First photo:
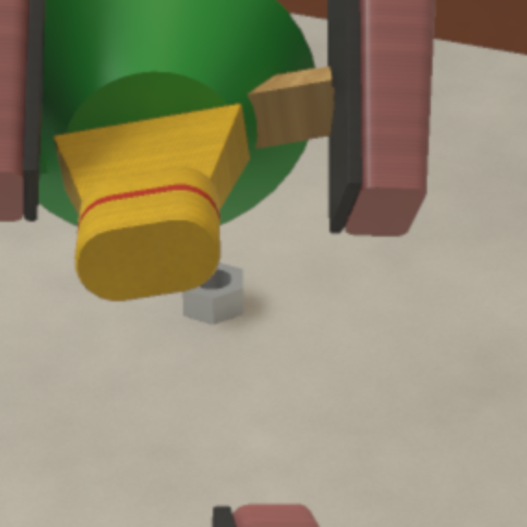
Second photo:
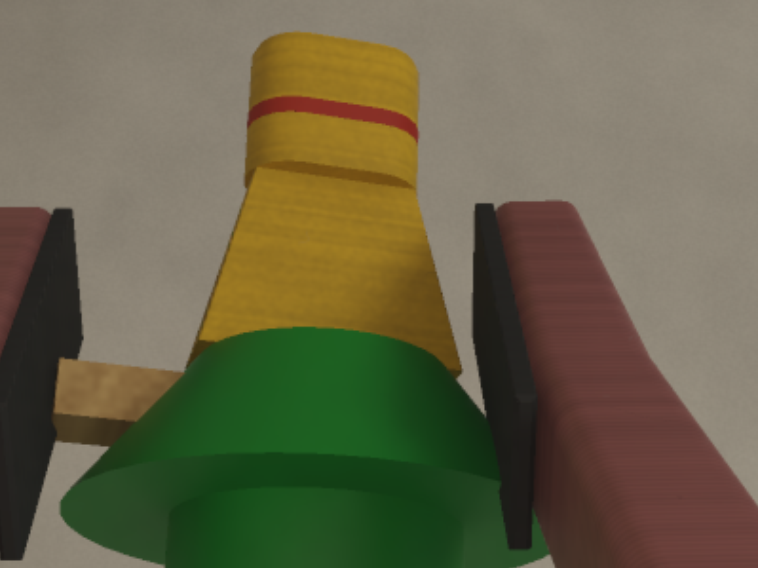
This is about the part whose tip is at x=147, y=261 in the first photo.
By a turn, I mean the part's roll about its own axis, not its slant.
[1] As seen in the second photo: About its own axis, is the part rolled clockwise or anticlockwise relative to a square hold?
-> clockwise
